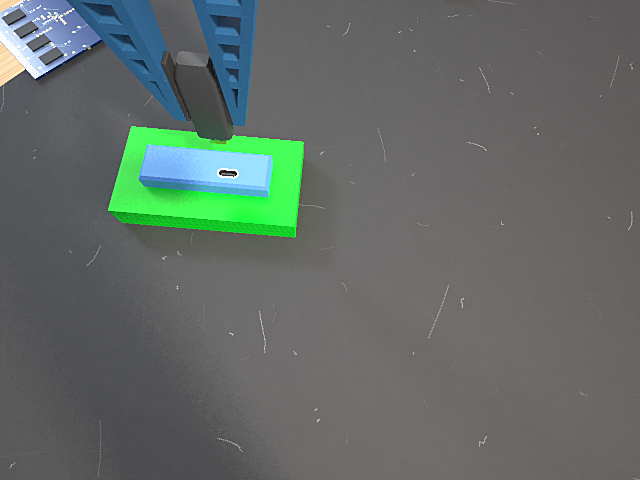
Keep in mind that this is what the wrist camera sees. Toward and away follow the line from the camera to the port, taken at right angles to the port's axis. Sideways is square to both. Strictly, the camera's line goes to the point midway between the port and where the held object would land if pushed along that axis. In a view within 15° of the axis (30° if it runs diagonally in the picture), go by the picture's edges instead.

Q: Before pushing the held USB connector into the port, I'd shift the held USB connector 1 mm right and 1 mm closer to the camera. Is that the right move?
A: No. That move goes the wrong way. Move the held USB connector 1 mm left and 1 mm closer to the camera. Then push it straight in.
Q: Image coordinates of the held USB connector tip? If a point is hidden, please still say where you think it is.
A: (219, 141)
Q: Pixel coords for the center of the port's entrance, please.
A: (227, 173)
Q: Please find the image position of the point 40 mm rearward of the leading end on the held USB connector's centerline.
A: (197, 73)
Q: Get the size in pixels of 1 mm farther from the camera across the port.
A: 1.8
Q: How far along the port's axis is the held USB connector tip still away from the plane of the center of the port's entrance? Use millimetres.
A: 26 mm
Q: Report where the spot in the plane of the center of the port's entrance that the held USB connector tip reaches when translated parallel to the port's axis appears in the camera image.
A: (229, 171)
